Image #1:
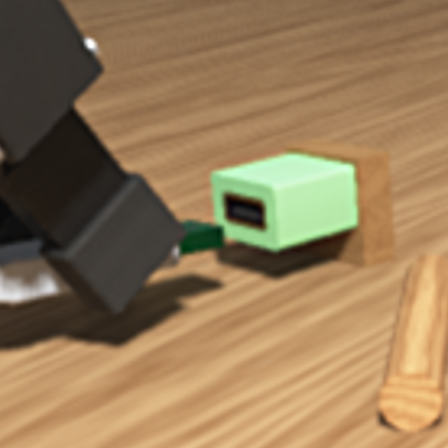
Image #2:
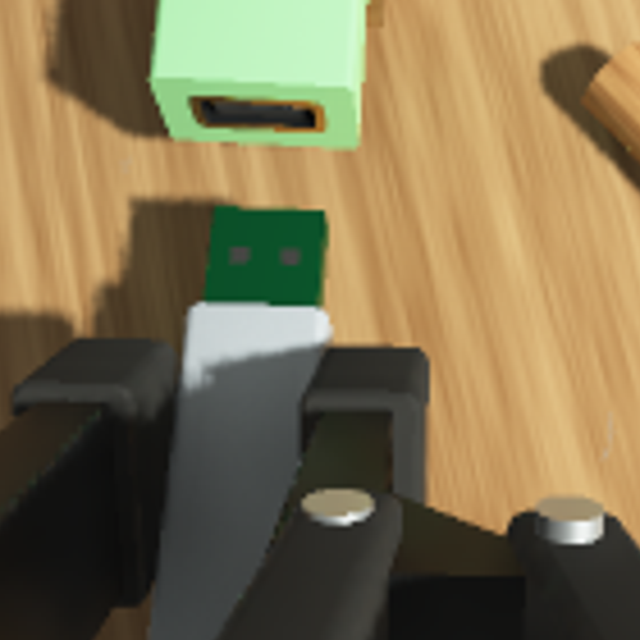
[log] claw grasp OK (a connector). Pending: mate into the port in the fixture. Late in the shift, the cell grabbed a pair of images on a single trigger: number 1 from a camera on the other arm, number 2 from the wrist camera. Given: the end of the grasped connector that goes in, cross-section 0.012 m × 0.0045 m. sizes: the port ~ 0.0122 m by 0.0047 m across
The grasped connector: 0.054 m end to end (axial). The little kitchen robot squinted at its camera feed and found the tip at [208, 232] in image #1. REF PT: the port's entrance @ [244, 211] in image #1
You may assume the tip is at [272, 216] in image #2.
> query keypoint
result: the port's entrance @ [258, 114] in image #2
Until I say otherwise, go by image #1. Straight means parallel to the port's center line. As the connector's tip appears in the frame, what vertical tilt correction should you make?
Tip tilted up
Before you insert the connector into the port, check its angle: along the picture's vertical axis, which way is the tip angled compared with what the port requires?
Down
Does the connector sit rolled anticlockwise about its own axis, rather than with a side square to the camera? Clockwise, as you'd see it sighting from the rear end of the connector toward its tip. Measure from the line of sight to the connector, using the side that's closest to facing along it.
no
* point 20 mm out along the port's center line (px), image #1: [165, 232]
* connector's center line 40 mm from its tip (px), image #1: [33, 269]
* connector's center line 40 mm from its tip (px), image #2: [237, 582]
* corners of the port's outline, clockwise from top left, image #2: [198, 100], [313, 107], [316, 128], [205, 122]
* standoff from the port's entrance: 11.1 mm
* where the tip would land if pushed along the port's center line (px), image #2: [279, 123]
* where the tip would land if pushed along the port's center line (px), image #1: [251, 221]
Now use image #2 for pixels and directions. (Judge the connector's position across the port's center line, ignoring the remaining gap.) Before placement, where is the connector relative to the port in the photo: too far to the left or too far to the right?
It's too far to the right.
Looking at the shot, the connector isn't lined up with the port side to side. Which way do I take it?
Left
